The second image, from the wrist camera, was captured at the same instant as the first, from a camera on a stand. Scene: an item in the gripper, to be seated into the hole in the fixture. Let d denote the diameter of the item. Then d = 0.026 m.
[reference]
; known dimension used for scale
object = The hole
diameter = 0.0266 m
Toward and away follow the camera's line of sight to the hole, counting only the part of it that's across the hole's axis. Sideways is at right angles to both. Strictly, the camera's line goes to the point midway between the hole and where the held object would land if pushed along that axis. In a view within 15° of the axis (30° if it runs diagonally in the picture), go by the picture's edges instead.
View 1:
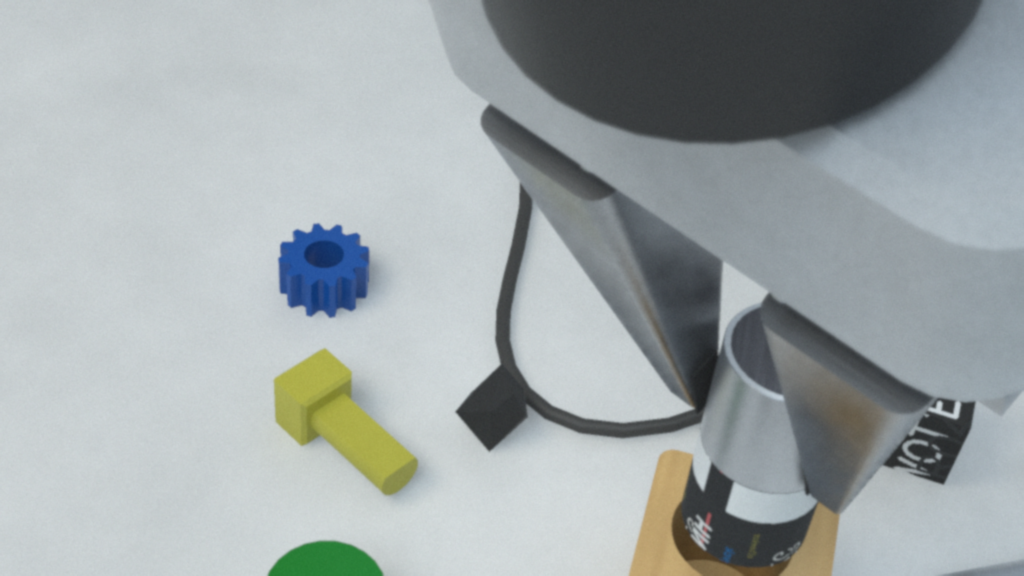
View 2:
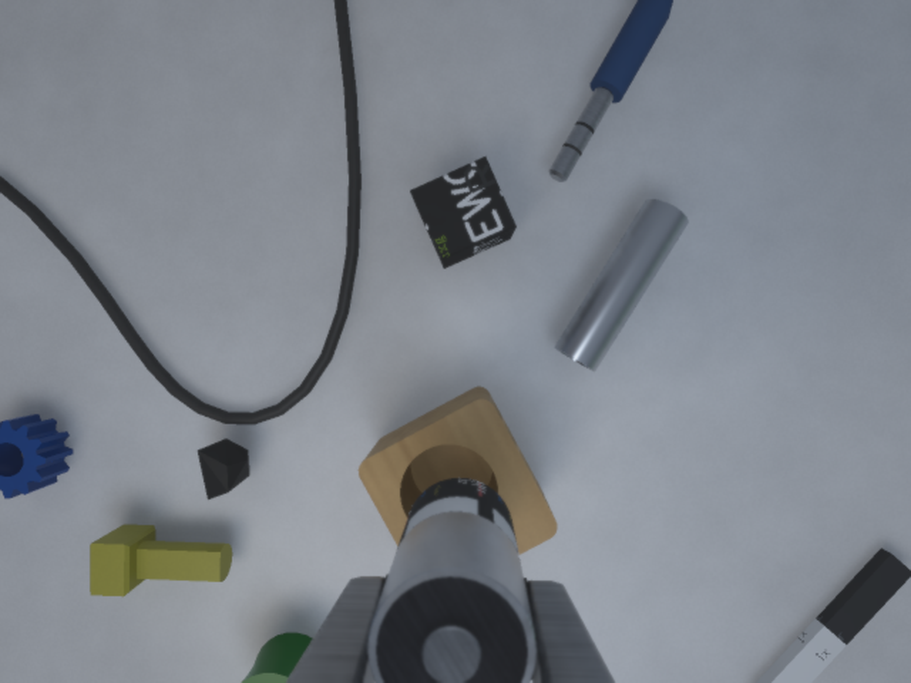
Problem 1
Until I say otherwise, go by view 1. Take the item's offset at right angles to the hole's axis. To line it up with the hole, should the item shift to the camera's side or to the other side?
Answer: the other side

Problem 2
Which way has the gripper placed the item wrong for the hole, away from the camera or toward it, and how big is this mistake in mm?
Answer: Toward the camera, 5.5 mm.

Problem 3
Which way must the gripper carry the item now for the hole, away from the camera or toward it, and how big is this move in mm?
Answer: Away from the camera, 5.5 mm.
